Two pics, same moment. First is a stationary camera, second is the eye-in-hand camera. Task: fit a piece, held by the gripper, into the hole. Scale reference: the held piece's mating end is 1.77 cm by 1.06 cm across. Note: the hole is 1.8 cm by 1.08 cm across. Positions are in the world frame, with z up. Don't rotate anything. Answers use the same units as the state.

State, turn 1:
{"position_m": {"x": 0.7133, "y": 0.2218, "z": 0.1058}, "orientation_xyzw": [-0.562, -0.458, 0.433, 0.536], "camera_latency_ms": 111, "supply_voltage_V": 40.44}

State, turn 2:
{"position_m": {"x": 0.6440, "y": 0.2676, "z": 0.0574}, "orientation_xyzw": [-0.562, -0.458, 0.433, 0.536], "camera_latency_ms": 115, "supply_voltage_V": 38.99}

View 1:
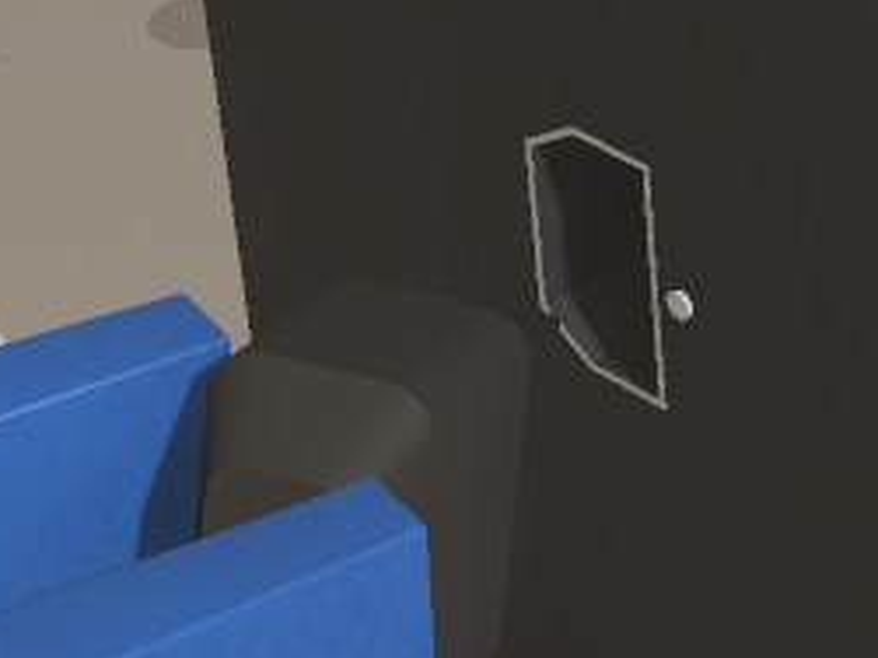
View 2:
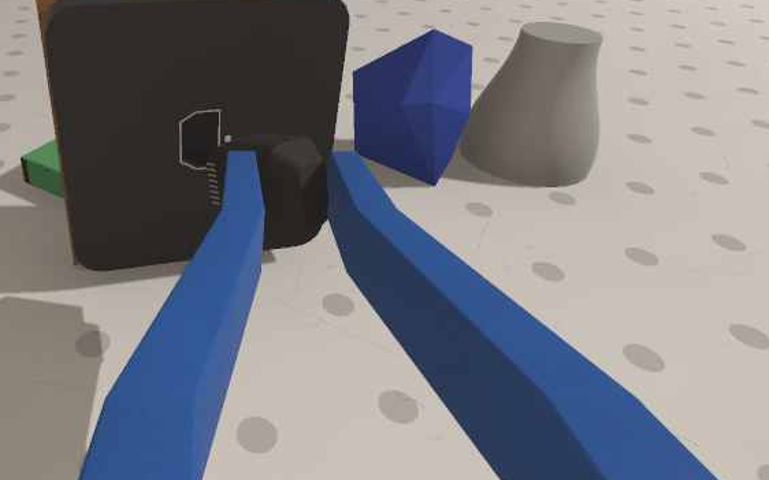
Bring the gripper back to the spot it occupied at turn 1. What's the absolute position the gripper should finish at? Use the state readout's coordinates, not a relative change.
{"x": 0.7133, "y": 0.2218, "z": 0.1058}

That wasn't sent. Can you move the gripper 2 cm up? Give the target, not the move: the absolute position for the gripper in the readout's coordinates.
{"x": 0.6440, "y": 0.2676, "z": 0.0774}
